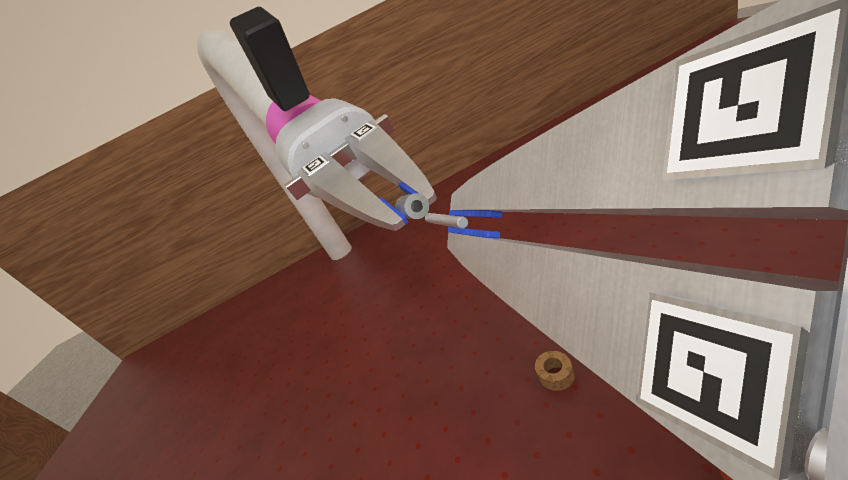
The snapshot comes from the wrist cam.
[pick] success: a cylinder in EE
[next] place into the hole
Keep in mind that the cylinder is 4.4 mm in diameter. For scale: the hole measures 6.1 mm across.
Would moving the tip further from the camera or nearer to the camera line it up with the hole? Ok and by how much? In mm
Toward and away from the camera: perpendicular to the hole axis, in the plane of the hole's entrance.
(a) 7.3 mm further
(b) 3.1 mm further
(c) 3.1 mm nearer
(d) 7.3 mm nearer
c
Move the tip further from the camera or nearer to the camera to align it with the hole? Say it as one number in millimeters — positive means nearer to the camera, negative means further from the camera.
3.1
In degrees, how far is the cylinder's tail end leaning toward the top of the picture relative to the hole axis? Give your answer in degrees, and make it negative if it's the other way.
-1
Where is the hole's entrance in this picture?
(417, 206)
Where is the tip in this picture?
(428, 217)
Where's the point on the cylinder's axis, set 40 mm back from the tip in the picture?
(462, 222)
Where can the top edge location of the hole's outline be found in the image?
(417, 200)
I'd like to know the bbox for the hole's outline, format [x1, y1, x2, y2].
[411, 200, 422, 212]
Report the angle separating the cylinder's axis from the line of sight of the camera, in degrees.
18°
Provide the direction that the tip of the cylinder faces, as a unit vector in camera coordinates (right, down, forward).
[-0.28, -0.11, 0.95]
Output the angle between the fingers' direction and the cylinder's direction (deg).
6°
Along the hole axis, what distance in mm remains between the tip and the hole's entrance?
10.0 mm
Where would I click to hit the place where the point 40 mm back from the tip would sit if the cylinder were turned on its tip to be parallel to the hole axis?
(462, 220)
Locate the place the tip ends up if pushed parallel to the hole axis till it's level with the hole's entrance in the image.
(422, 217)
